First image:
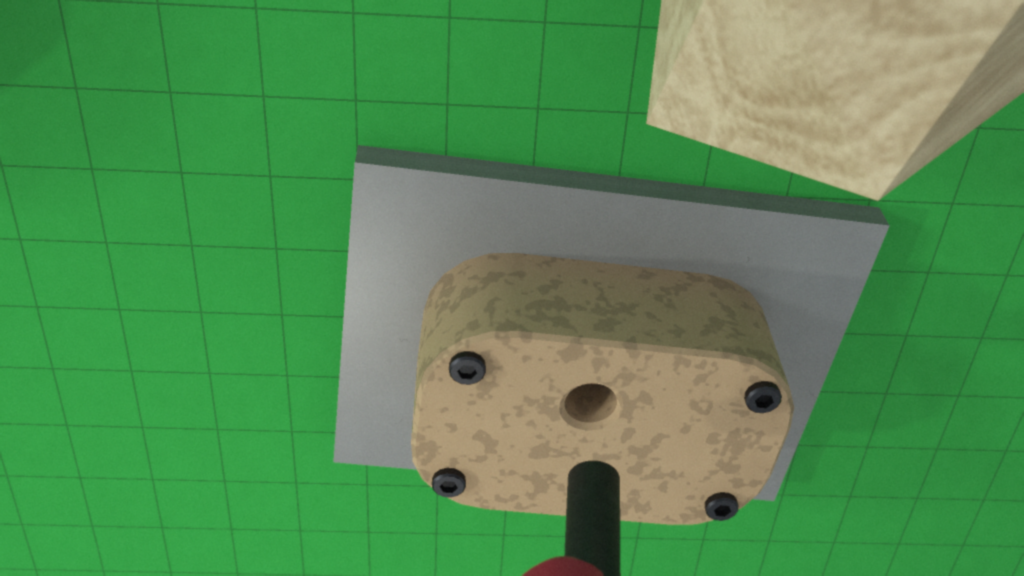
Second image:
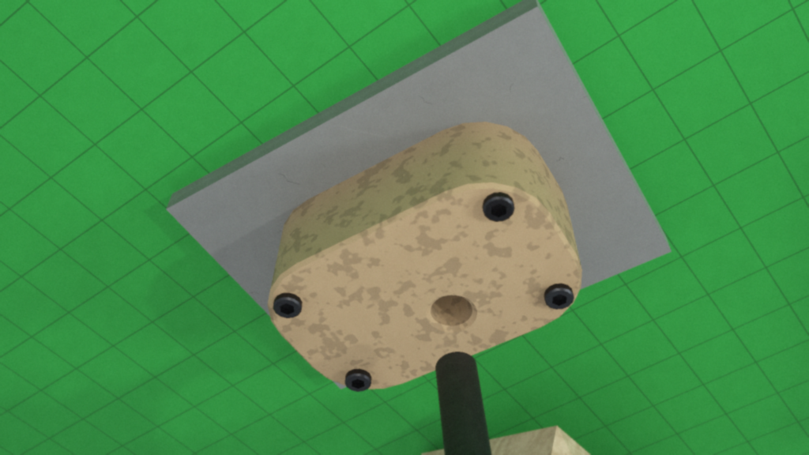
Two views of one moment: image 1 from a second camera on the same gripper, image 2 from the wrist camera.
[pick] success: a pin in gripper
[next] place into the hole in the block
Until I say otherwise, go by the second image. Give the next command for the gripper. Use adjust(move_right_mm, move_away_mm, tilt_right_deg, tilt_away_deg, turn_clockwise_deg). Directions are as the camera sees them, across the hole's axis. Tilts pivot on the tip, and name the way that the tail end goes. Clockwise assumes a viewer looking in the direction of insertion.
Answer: adjust(-0.3, 0.6, -4, 4, 0)
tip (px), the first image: (593, 478)
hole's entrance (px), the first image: (591, 406)
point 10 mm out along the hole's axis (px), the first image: (598, 465)
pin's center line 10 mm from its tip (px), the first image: (592, 547)
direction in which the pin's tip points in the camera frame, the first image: [0.07, -0.60, 0.79]
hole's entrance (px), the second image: (451, 313)
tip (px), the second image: (456, 367)
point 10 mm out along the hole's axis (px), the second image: (453, 360)
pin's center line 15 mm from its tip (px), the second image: (466, 446)
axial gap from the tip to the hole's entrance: 12 mm
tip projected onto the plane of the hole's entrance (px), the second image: (453, 310)
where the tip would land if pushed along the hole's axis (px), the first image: (585, 408)
